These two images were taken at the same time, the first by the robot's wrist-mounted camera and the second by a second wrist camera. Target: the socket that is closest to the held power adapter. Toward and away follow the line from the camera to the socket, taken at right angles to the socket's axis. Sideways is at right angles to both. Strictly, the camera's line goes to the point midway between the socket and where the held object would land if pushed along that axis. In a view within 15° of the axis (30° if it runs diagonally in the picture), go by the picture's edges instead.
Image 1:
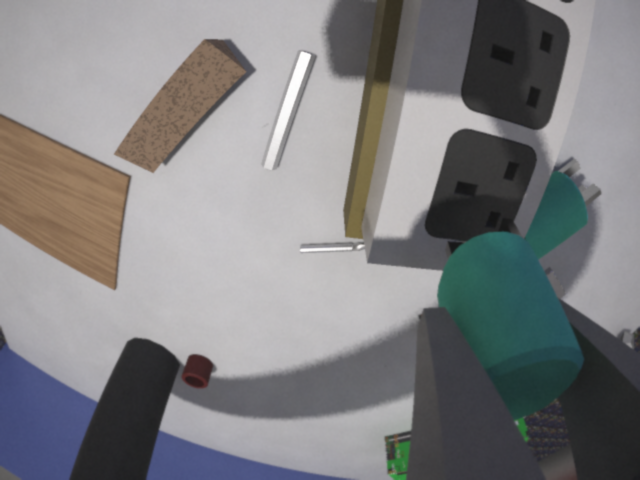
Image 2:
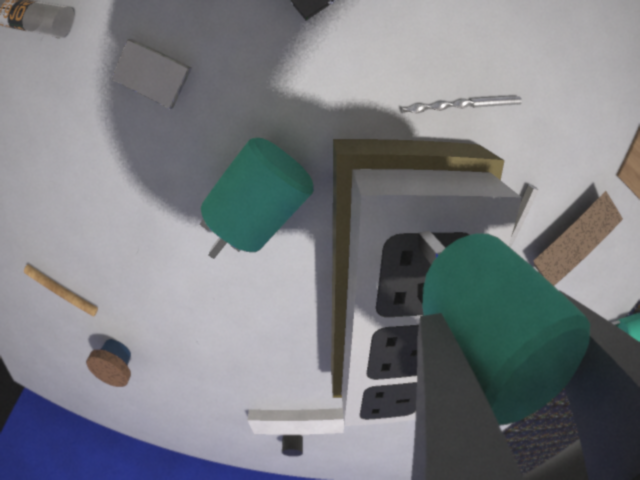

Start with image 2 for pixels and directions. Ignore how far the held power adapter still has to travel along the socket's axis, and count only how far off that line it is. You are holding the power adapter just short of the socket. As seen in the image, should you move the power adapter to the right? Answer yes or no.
No
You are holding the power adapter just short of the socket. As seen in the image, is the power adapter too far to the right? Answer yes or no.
Yes
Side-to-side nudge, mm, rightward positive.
-11 mm
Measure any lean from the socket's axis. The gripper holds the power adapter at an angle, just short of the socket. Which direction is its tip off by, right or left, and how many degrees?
Left, 7 degrees
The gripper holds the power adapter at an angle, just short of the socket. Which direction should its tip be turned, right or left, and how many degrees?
Right, 7 degrees
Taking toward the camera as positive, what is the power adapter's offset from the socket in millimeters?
14 mm
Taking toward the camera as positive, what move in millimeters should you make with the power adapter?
-14 mm
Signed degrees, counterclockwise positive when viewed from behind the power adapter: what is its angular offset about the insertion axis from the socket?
+7
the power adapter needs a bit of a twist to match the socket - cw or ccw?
cw
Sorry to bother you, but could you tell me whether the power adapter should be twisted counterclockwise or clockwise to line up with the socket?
Clockwise
